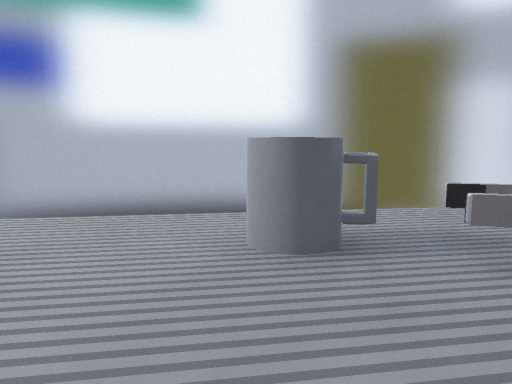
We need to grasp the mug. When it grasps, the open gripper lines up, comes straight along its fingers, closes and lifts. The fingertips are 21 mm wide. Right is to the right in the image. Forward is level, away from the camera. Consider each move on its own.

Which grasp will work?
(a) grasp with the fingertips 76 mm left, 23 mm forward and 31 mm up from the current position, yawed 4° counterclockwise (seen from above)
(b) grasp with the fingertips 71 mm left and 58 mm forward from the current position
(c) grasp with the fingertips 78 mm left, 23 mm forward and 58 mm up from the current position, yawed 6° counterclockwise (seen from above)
(a)

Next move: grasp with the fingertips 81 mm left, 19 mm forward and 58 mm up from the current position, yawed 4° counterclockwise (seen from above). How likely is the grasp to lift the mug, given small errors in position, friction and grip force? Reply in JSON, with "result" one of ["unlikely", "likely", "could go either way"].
{"result": "unlikely"}

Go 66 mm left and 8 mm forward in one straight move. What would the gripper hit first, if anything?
Nothing
